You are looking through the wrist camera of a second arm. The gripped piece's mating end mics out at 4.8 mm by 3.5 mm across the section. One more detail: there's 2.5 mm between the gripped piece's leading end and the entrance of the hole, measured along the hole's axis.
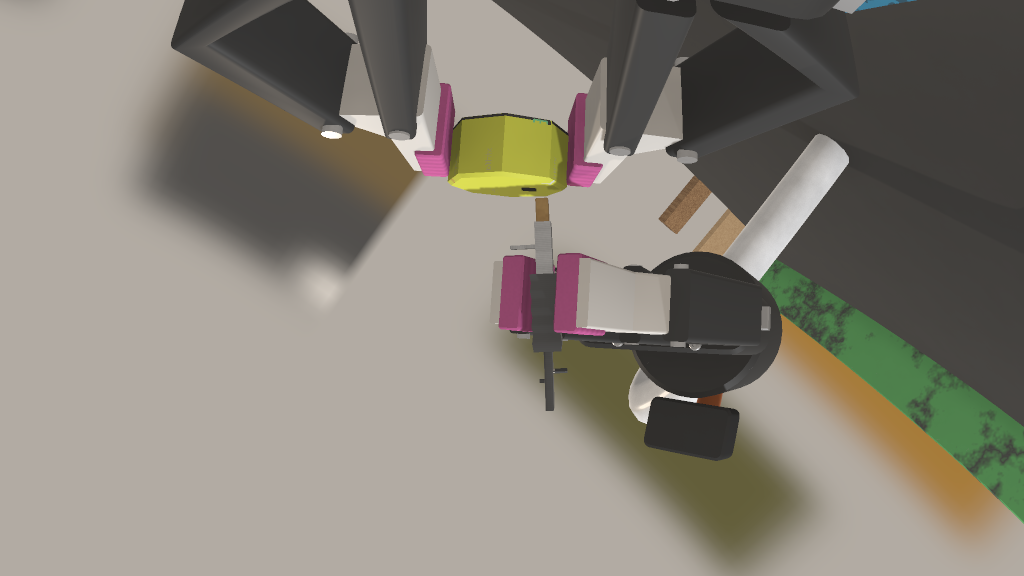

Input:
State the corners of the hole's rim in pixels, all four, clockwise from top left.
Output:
[520, 187], [536, 188], [536, 191], [521, 190]
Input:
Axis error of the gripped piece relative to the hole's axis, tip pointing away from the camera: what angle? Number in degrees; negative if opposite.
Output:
0.4
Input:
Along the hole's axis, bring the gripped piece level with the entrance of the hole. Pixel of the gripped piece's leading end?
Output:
[542, 190]
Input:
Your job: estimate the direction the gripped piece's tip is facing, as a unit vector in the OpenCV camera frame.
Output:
[-0.04, -1.00, 0.01]
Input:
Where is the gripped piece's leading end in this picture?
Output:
[541, 199]
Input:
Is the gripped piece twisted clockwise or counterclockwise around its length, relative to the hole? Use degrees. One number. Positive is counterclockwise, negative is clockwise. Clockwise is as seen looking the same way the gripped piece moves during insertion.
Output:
2.7
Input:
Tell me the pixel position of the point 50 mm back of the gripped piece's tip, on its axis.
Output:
[549, 383]
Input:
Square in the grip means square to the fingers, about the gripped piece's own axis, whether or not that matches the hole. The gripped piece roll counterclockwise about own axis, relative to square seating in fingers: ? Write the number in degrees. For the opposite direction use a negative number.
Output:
-28.7
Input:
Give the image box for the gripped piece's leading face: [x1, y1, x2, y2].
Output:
[534, 197, 548, 201]
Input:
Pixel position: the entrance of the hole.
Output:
[529, 189]
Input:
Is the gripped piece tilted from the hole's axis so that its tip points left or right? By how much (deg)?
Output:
left, 5.8°
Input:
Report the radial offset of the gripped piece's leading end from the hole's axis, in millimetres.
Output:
3.6 mm
